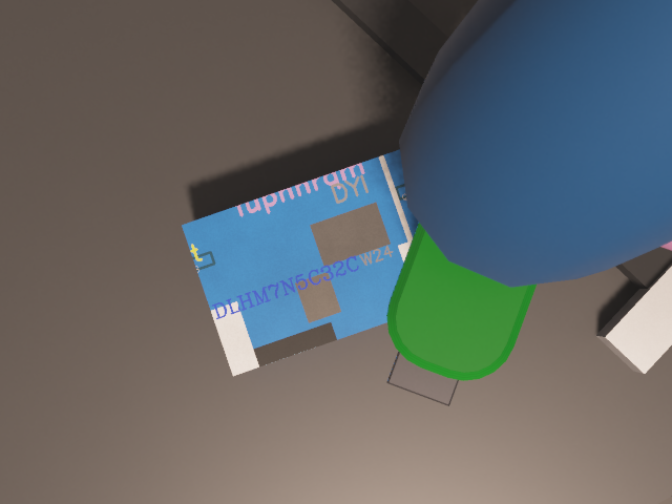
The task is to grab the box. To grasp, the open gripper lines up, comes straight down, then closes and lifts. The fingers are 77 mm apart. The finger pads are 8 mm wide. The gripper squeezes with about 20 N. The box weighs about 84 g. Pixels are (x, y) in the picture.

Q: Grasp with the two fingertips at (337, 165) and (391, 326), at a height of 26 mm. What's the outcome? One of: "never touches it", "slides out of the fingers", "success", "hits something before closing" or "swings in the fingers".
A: success
